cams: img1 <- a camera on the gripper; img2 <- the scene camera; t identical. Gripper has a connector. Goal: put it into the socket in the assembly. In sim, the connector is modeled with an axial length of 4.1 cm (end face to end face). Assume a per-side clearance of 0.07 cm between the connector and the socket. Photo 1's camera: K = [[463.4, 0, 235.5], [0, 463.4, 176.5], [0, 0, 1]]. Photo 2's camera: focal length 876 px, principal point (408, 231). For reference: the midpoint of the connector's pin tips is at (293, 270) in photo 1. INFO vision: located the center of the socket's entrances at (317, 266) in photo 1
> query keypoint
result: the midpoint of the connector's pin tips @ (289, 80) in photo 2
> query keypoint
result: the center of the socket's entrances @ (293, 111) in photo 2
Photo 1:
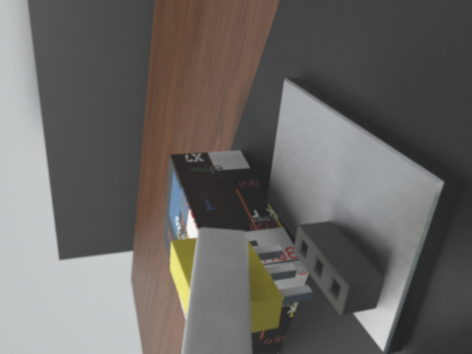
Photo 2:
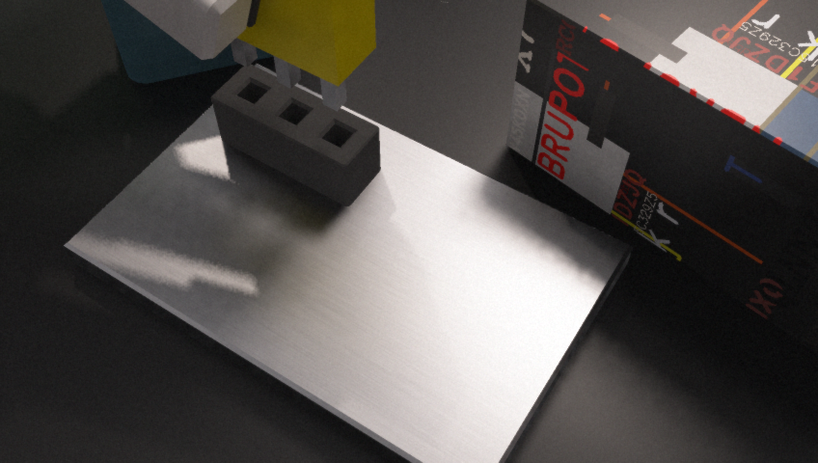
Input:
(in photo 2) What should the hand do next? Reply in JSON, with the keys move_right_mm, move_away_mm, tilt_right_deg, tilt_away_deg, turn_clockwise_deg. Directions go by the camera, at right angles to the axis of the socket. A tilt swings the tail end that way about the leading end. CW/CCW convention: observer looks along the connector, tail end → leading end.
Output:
{"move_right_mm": -0.1, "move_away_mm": 0.1, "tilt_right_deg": 0, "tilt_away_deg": 0, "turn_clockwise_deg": 0}
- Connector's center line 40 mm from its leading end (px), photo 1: (186, 287)
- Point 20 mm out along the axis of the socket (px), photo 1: (268, 274)
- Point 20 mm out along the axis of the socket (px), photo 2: (283, 44)
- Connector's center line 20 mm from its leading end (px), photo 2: (278, 7)
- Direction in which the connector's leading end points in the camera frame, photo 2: [-0.01, 0.58, 0.81]
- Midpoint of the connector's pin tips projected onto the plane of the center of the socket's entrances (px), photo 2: (294, 111)
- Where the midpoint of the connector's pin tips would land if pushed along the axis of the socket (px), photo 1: (317, 266)
